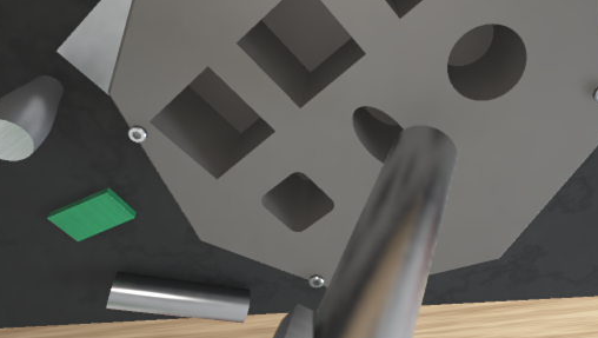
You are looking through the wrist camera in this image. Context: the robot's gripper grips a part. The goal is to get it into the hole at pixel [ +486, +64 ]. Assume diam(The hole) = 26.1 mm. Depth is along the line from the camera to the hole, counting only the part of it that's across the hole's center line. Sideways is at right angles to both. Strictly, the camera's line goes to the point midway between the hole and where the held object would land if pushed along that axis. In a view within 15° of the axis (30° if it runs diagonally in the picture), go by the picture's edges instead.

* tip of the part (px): (424, 152)
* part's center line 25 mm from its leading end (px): (406, 204)
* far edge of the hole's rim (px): (501, 95)
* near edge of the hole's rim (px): (471, 29)
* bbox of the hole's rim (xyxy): [447, 23, 526, 100]
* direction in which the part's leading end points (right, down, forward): [0.31, -0.58, 0.75]
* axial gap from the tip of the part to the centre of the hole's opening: 15.7 mm
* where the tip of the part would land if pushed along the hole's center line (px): (418, 131)
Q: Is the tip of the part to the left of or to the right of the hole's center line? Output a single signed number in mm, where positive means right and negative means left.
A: -30.6
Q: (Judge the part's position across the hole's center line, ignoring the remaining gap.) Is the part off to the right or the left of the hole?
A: It's off to the left.
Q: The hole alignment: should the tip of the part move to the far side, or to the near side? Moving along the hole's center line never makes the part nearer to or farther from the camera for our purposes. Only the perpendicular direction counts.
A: near side
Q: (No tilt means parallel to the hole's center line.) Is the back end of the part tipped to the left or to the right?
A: left
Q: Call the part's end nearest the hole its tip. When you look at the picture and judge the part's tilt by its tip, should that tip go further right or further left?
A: The tip should go further left.
